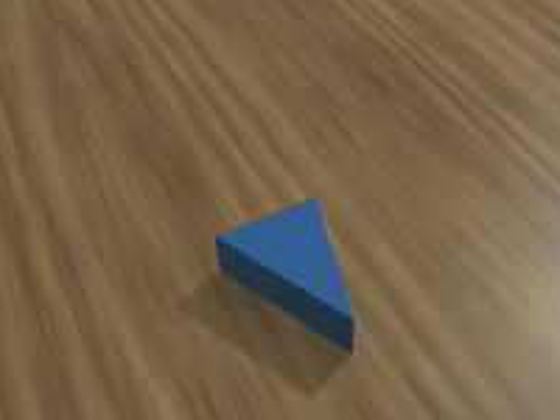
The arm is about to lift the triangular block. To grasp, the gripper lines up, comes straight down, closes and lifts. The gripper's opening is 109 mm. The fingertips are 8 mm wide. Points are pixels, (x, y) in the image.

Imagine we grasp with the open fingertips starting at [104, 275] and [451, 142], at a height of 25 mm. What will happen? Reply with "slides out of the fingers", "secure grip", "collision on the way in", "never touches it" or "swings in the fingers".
never touches it
